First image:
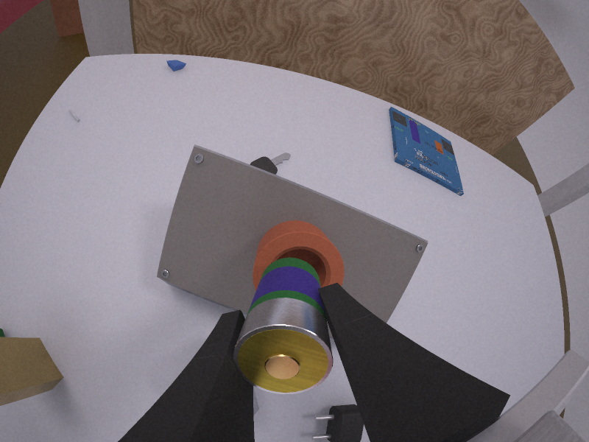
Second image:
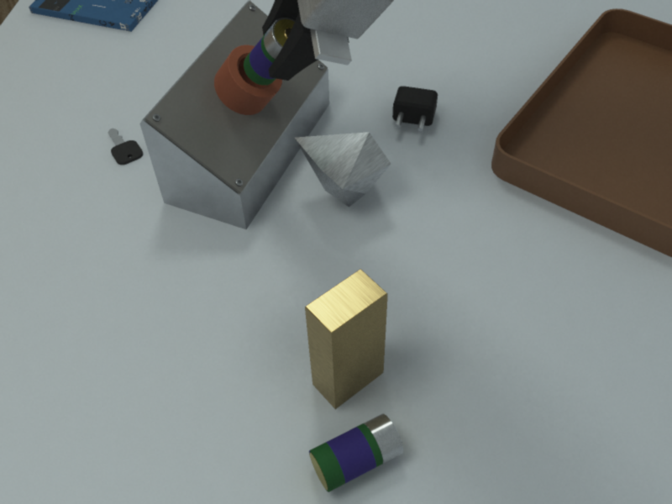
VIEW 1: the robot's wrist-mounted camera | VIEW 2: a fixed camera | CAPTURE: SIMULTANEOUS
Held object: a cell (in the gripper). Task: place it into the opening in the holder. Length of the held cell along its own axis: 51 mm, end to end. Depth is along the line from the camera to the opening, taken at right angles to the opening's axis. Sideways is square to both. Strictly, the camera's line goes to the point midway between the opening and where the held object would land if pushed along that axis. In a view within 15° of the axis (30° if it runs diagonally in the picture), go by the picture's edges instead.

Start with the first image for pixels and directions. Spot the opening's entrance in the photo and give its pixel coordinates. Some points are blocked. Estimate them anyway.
[299, 276]
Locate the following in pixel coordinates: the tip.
[290, 285]
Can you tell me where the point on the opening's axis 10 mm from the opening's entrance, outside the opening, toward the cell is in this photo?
[301, 286]
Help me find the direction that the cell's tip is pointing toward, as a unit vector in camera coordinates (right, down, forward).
[0.02, -0.18, 0.98]
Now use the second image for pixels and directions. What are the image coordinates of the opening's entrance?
[255, 70]
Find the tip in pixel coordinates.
[260, 69]
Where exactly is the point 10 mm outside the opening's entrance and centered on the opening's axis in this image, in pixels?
[261, 63]
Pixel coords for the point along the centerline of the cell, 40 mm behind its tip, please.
[283, 42]
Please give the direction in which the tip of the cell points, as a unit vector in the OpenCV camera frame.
[-0.49, 0.25, 0.84]
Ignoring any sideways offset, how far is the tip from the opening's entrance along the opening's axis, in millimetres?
9 mm
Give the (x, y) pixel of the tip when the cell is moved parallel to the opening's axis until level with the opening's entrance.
[254, 75]
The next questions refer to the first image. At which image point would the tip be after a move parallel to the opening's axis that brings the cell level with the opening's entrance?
[288, 277]
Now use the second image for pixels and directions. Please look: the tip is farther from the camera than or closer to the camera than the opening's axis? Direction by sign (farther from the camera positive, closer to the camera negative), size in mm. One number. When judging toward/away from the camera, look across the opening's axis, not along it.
-5
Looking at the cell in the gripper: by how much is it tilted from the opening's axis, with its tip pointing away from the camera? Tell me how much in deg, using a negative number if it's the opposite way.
6
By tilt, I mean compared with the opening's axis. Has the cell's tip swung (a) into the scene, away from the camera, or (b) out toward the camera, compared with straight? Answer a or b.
a
